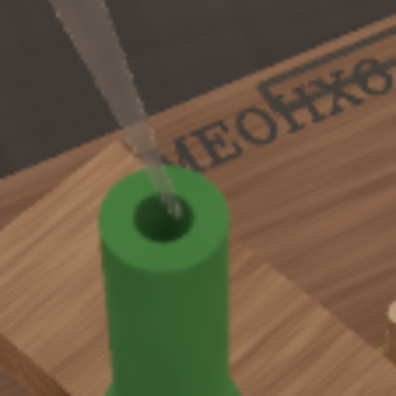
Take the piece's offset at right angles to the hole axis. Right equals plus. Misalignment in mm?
1.3 mm
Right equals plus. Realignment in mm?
-1.3 mm
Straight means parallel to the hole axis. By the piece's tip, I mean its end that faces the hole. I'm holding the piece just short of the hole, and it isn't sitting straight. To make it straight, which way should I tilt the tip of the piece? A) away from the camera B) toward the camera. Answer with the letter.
A
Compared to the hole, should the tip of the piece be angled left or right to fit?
Left.
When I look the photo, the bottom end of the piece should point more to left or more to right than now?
left
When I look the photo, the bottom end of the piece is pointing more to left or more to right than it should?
right
